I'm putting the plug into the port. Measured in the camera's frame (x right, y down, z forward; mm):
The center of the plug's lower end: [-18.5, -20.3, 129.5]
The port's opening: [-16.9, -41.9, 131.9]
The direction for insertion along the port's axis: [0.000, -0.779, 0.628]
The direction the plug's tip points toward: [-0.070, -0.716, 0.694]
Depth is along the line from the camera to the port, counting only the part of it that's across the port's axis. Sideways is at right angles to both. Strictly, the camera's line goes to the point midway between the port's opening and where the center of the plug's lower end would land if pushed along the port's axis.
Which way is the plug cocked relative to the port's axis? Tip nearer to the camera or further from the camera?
Further

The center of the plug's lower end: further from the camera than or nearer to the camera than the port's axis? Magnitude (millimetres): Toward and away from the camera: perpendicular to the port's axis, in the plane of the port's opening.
Further, 11.8 mm

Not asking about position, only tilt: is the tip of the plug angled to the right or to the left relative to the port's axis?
Left
